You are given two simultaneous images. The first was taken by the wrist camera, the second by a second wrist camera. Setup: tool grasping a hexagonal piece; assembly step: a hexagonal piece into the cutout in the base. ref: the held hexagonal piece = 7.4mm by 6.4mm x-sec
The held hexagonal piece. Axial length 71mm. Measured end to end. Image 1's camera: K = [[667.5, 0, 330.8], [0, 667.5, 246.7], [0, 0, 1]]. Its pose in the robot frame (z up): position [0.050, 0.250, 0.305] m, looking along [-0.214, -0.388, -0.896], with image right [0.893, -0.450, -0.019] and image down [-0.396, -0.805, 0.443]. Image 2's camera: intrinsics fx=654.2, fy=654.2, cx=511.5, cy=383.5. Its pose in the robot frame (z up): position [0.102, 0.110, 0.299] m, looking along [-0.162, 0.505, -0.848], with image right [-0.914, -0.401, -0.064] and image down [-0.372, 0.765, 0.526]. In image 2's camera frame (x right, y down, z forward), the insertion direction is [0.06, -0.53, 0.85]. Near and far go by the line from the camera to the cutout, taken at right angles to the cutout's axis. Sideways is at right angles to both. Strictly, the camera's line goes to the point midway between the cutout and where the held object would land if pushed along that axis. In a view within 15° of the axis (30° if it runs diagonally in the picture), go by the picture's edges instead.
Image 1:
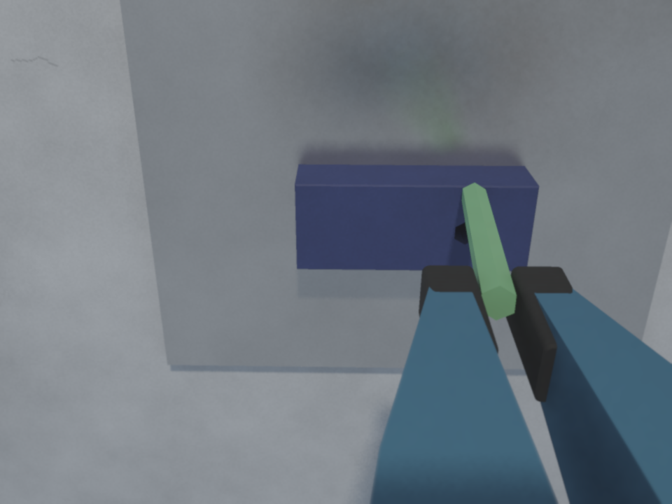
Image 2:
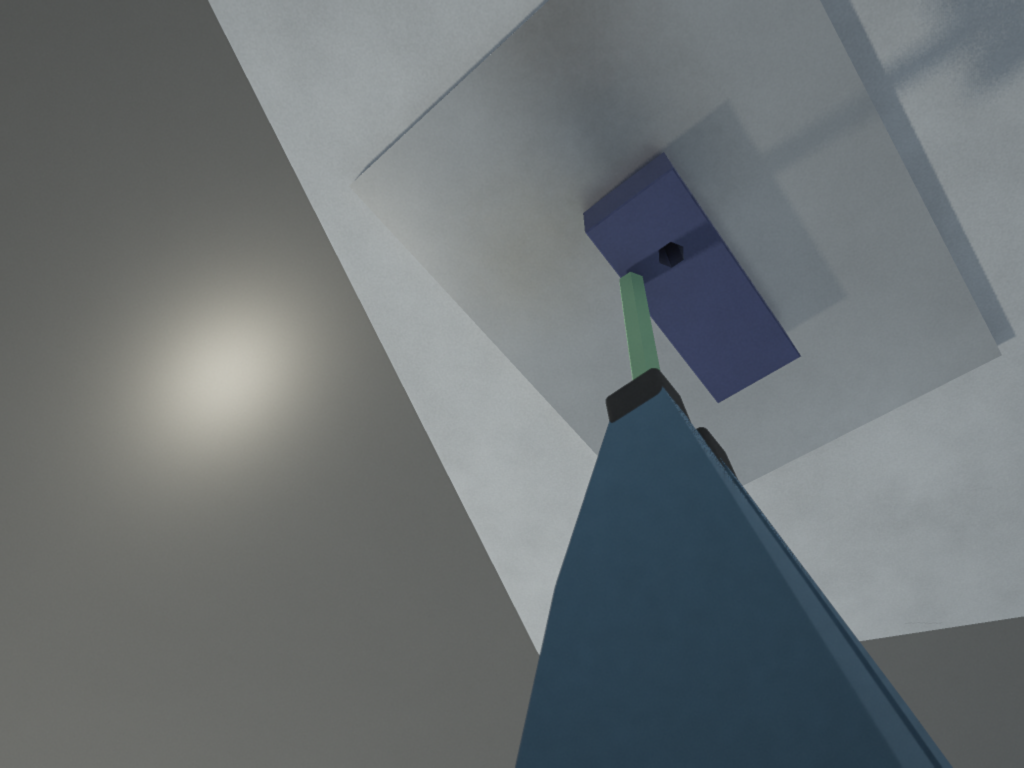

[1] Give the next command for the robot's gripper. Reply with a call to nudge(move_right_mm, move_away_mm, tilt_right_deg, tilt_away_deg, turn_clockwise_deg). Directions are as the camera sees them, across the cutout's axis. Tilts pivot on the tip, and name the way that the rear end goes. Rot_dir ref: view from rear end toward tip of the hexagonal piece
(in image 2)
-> nudge(12.7, -3.4, 2, -8, 0)
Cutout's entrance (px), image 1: (466, 233)
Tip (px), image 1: (473, 195)
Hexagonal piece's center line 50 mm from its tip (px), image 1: (488, 261)
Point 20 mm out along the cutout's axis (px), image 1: (477, 264)
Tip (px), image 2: (631, 283)
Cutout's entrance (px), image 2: (671, 254)
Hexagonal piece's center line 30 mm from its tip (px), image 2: (641, 346)
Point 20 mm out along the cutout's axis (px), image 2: (682, 283)
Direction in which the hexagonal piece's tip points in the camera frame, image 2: [0.05, -0.64, 0.77]
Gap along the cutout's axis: 2.2 mm
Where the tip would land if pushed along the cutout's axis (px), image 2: (630, 280)
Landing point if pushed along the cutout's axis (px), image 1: (472, 192)
